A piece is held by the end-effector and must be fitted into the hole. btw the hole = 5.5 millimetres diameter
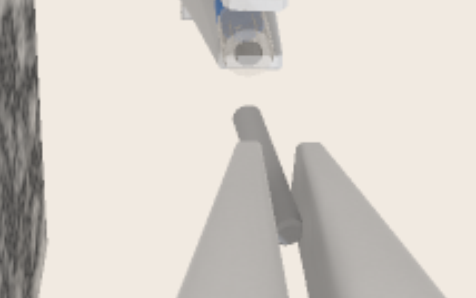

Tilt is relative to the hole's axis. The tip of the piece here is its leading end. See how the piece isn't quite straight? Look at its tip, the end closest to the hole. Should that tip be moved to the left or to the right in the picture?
Right
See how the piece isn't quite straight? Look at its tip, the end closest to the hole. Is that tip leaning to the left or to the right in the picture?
Left
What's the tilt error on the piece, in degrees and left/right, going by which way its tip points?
6° left
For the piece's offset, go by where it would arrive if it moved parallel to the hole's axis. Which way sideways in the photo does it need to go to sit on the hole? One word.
right
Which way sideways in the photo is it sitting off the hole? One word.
left
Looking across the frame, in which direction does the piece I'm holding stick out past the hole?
To the left.
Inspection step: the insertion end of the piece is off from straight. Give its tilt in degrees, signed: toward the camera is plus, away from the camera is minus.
5°
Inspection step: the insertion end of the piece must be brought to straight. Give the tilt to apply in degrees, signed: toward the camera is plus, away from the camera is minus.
-5°
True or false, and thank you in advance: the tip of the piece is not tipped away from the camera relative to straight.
True
